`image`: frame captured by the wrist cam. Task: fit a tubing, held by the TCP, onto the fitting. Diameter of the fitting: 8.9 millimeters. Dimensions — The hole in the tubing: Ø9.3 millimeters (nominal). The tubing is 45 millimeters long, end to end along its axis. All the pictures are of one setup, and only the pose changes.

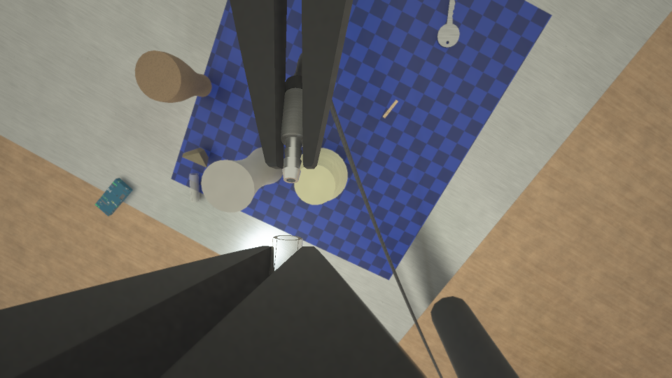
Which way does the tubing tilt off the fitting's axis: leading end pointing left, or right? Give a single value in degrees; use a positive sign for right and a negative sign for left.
0

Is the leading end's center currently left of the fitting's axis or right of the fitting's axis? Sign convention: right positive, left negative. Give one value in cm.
0.06

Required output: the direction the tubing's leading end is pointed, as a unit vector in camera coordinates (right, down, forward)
[0.01, -0.93, 0.36]

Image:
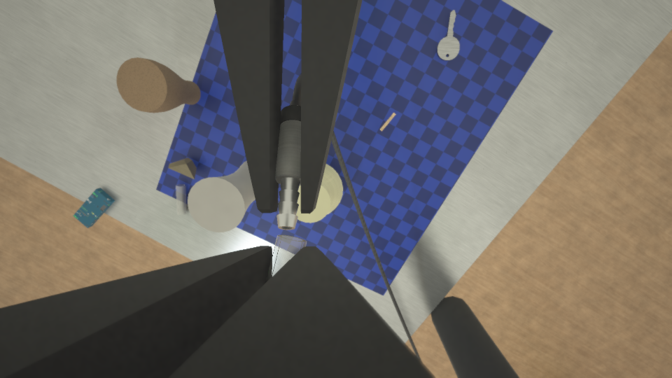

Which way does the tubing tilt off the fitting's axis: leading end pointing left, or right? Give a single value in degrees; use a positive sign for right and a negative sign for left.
9

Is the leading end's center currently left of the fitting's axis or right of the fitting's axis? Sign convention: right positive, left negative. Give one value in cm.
0.27

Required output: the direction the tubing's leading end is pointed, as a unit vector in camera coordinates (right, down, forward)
[0.17, -0.92, 0.34]

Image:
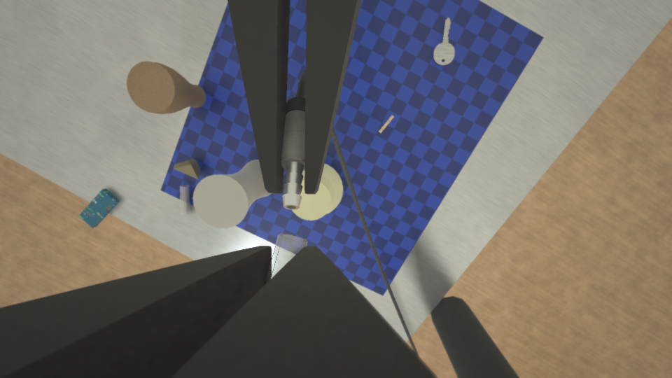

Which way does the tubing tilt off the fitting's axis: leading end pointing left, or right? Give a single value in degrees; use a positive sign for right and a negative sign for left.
11

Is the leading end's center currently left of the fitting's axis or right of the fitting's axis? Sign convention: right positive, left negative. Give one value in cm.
0.18

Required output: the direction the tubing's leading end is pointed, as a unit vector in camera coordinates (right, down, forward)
[0.20, -0.90, 0.39]

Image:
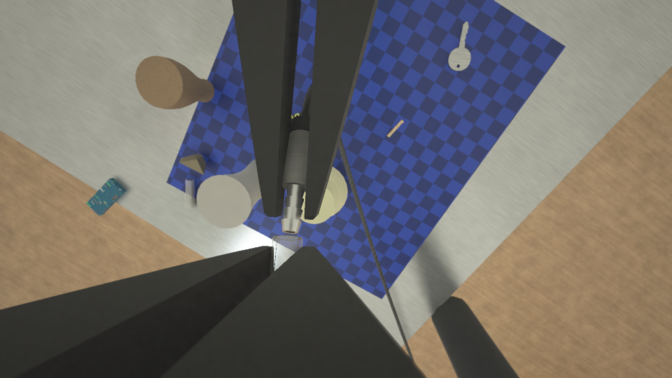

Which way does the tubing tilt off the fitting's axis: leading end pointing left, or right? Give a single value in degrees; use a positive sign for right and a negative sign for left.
-3

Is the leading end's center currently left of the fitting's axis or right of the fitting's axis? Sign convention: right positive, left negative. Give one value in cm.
-0.06

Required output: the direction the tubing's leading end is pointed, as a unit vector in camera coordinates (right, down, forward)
[0.01, -0.93, 0.36]

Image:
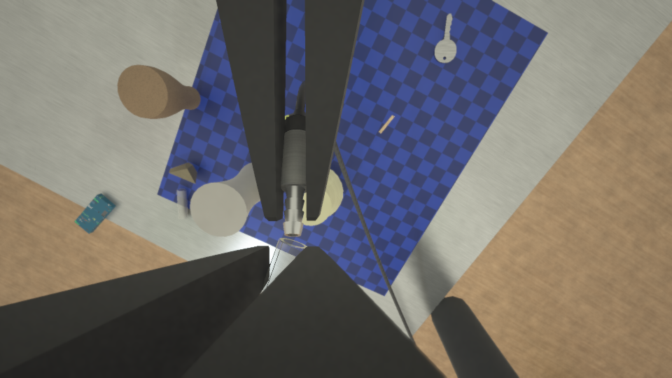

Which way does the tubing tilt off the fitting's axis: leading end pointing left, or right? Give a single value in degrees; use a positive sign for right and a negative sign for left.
16

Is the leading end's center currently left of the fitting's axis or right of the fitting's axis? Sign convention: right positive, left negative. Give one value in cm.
0.07

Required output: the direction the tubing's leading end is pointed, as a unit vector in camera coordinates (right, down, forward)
[0.33, -0.94, 0.05]

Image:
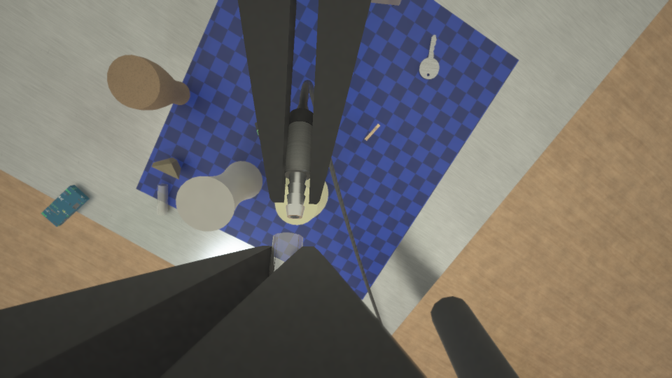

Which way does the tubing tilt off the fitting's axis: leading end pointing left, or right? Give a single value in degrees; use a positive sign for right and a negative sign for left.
1

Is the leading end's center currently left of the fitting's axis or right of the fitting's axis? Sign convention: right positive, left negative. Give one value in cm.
-0.21

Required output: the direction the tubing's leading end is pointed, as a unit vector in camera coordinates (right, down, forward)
[0.01, -0.88, 0.47]

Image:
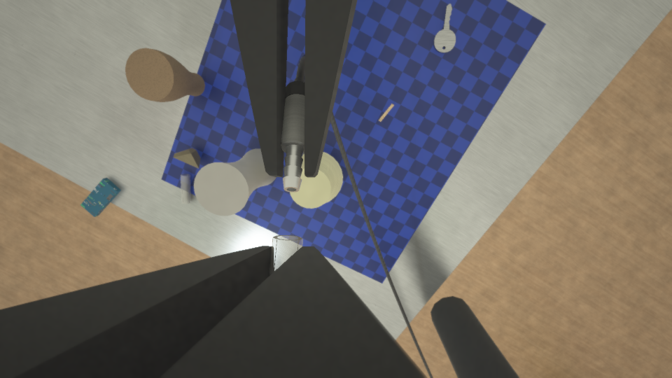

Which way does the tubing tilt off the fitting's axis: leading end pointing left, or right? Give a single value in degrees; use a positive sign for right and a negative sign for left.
0

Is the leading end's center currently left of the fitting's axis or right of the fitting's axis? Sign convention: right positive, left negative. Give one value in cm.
0.00

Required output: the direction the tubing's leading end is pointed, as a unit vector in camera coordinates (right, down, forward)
[0.01, -0.93, 0.36]

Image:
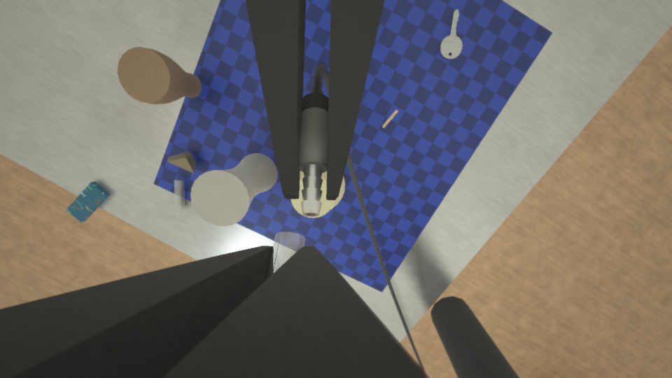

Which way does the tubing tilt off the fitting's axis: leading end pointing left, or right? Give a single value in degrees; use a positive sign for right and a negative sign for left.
5

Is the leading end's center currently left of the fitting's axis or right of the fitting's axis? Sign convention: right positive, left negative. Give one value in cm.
-0.80

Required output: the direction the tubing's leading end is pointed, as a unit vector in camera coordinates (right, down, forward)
[0.08, -0.86, 0.51]
